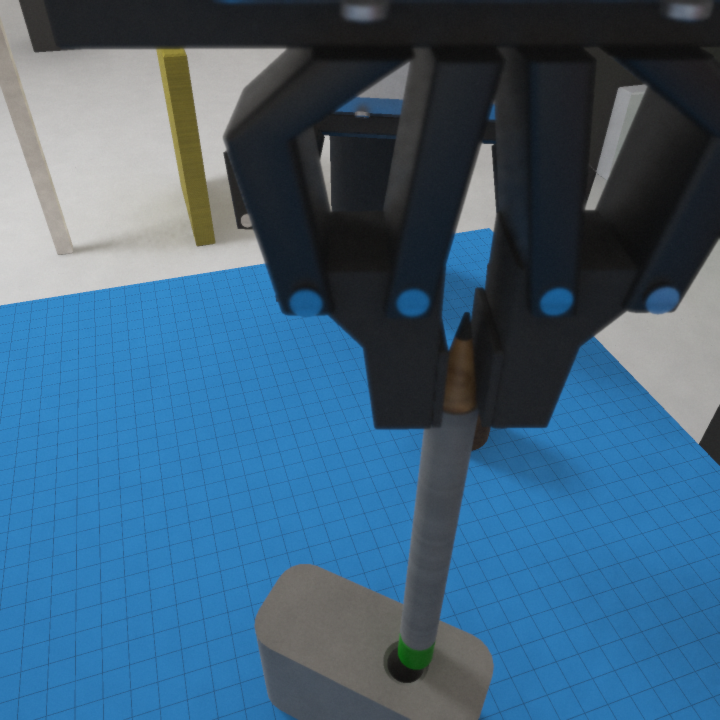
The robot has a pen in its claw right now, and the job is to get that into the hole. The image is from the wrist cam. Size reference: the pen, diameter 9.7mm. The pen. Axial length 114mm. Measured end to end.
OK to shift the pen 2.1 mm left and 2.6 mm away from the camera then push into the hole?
Not yet. That move goes the wrong way. Move the pen 2.1 mm left and 2.6 mm towards the camera. Then push it straight in.
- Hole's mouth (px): [406, 662]
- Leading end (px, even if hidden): [415, 653]
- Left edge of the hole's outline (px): [387, 658]
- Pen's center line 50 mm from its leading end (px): [431, 544]
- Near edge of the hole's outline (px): [403, 680]
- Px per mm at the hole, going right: 3.7
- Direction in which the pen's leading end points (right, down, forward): [-0.02, 0.78, 0.62]
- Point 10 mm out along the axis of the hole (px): [408, 644]
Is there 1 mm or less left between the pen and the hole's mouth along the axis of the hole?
Yes
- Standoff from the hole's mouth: 0.3 mm
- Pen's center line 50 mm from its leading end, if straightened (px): [429, 551]
